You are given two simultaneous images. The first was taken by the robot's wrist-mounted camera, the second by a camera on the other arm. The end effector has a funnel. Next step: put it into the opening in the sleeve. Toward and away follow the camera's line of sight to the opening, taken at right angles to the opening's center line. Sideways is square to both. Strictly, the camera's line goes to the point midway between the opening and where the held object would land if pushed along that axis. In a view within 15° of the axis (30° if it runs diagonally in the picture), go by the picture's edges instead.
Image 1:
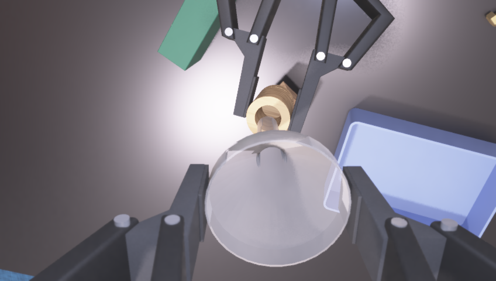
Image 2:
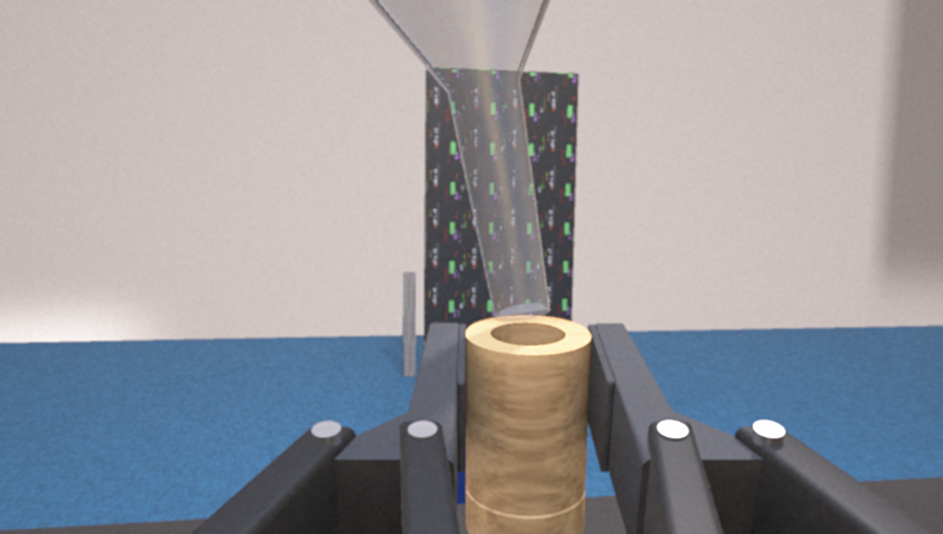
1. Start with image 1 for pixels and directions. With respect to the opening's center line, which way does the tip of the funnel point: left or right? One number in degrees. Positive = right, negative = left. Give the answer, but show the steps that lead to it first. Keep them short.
Tip at (267, 125)
50 mm back along its center line: (271, 161)
If it were straight, that would be at (255, 152)
The difference has a component of 19.1 px right
At about 2.13 px/mm, that's 19.1 / 2.13 = 9.0 mm
Its back end leans asin(9.0 / 50) = 10° that way, so its tip points left
Answer: -10

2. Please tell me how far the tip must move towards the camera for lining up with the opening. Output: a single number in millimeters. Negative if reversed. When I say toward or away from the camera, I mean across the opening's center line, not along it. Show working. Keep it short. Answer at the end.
Image 1: tip at (267, 125), opening at (267, 118)
Image 2: tip at (522, 313), opening at (528, 333)
Let g be the gap along the axis, d the offset away from image 1's camera, and s the offset to the right in image 1
s ≈ 1.6 mm
In image 1 it looks 4.0 mm out along the axis: 0.26 g + 0.97 d - 0.01 s = 4.0
In image 2 it looks 4.2 mm out along the axis: 0.95 g + 0.31 d + 0.03 s = 4.2
Solving: g = 3.3 mm, d = 3.3 mm
Answer: 3.3

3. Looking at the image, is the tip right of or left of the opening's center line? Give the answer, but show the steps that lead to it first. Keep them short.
Tip at (267, 125), opening at (267, 118)
Gap along the axis ≈ 3.3 mm
Pushed straight in, it lands at (268, 124)
Its miss has a component of 2.7 px right
Scale that way ≈ 1.68 px/mm
Offset = 2.7 / 1.68 = 1.6 mm
Answer: Right
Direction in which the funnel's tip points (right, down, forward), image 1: [0.00, -0.37, 0.93]
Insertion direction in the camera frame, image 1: [0.16, -0.29, 0.94]
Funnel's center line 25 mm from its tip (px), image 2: (502, 198)
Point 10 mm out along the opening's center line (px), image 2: (528, 287)
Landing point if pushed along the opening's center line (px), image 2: (522, 328)

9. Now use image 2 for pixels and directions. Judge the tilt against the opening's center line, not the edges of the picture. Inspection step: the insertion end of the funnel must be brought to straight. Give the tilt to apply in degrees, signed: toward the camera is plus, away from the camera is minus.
-2°

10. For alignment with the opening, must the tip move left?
No

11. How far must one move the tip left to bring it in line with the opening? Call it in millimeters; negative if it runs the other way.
-1.3
